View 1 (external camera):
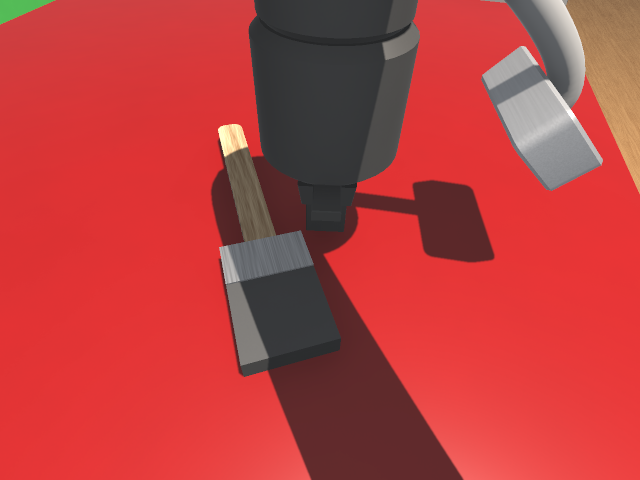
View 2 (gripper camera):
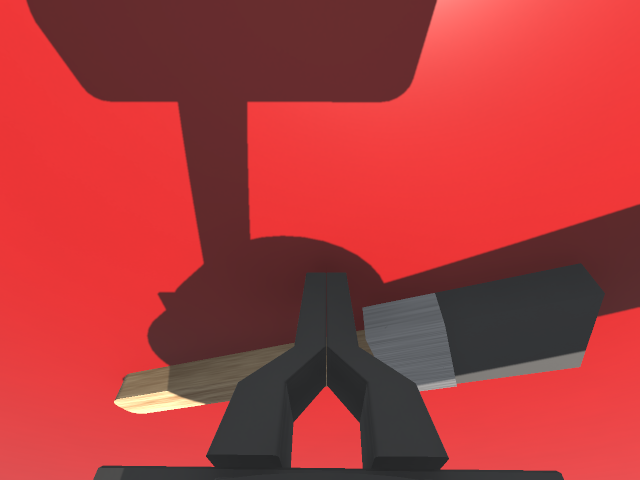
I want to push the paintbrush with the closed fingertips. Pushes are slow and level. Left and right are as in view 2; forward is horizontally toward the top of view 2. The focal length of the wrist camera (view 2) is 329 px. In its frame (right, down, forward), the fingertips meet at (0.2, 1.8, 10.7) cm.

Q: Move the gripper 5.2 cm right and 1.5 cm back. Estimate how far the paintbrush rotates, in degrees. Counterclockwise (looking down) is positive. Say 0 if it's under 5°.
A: -12
